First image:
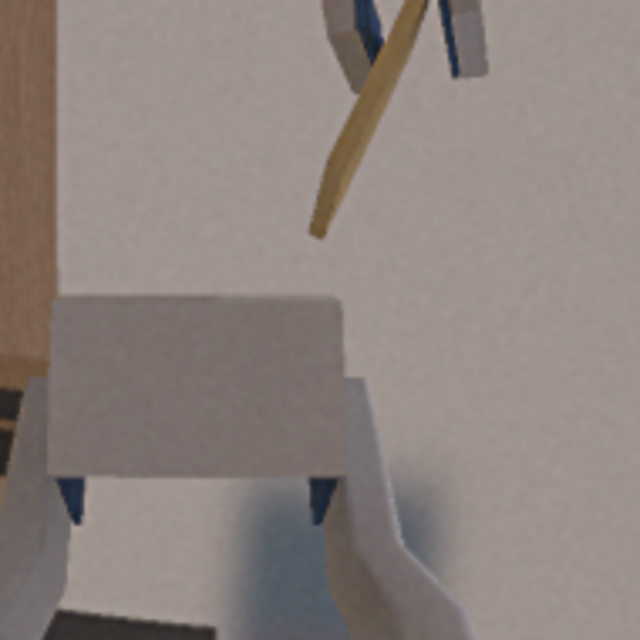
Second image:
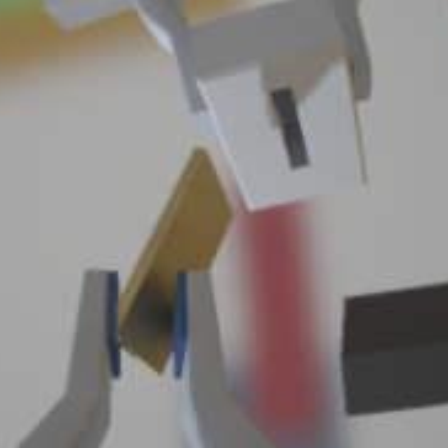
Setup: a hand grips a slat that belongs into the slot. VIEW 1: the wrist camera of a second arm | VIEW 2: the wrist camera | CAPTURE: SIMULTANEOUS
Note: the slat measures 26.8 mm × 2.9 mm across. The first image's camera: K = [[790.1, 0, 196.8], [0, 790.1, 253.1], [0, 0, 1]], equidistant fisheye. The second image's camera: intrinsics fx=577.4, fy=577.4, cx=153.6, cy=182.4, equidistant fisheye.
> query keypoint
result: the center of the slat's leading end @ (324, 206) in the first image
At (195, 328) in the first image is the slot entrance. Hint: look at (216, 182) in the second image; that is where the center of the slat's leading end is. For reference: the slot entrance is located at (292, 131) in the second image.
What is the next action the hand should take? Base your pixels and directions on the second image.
Tilt the slat's rear end 27° to the right and 6° toward the viewer, pivoting on its tip. Twist it 3° anticlockwise, as seen from its rear end. Move the slat 20 mm to the right and 5 mm away from the viewer. Then push it straight in.

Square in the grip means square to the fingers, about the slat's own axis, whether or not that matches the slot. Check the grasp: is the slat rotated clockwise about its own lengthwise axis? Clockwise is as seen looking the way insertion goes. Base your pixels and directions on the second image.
no

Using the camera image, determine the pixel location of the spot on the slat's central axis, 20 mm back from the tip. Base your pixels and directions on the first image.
(373, 104)

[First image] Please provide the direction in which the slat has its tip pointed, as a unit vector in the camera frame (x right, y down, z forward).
[-0.46, 0.84, -0.29]

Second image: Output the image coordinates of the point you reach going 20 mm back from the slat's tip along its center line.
(181, 257)

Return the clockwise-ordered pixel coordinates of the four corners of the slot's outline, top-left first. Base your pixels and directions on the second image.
(269, 92), (290, 87), (310, 165), (292, 169)

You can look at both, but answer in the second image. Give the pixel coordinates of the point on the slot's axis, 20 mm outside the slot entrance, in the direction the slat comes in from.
(305, 192)

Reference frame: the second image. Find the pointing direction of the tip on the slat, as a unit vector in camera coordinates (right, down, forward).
[0.42, -0.81, 0.42]

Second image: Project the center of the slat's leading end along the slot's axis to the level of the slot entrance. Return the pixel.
(211, 130)

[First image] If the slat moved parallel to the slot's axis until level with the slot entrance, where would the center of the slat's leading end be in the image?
(329, 318)

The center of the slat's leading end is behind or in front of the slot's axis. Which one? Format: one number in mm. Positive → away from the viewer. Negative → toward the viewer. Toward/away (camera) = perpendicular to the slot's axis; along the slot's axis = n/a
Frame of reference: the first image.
-6

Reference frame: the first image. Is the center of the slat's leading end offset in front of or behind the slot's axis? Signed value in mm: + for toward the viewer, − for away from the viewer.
6
